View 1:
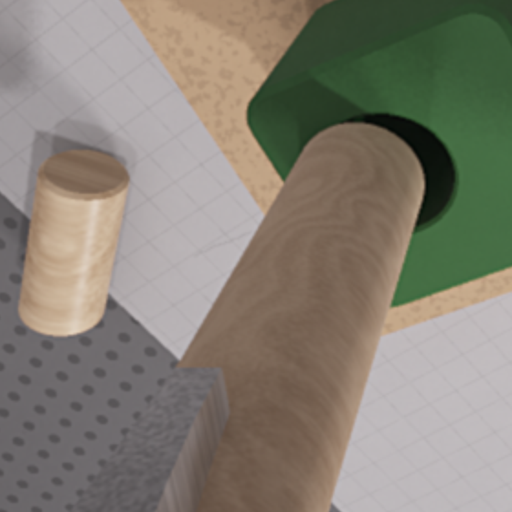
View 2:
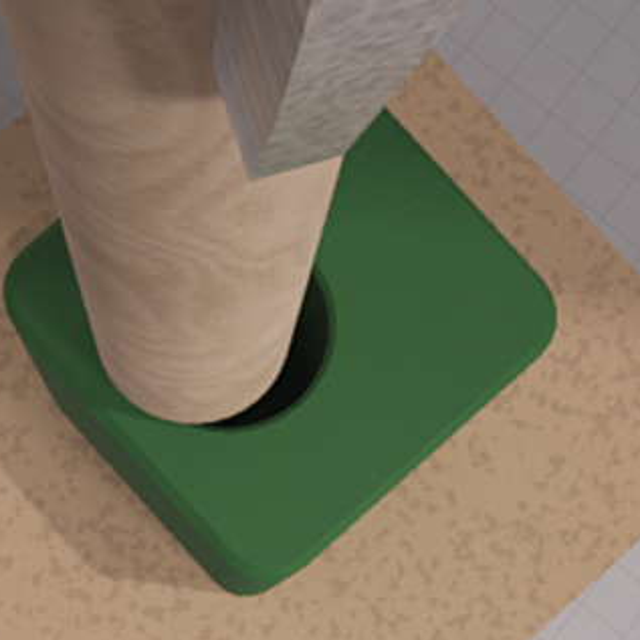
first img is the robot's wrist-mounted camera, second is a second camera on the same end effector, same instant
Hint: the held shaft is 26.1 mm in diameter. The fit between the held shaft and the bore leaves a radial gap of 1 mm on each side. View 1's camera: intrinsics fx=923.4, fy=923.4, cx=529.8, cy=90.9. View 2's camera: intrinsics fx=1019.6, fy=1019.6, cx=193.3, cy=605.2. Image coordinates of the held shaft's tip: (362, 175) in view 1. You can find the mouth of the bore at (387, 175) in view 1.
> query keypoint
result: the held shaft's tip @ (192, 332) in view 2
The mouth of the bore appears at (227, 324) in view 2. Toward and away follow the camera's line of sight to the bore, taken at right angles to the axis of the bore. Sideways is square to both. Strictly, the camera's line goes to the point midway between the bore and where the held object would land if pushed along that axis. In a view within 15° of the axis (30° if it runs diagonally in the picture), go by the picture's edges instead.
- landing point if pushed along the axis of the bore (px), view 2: (192, 333)
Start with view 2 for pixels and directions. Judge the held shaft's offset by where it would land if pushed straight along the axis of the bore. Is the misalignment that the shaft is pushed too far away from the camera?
No
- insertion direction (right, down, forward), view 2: [-0.01, 0.04, 1.00]
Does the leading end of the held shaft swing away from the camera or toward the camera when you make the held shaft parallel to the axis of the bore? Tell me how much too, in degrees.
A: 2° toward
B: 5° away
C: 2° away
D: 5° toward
C
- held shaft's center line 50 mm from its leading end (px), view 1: (295, 329)
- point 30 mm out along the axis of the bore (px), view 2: (239, 237)
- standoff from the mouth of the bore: 1 mm
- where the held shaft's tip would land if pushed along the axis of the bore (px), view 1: (363, 174)
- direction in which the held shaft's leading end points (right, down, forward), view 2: [0.00, 0.07, 1.00]
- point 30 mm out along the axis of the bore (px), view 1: (355, 262)
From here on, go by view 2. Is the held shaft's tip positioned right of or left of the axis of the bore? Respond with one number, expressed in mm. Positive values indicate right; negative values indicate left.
-5
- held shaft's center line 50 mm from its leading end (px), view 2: (192, 138)
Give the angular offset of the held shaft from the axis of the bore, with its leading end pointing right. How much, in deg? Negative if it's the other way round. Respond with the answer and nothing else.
+1
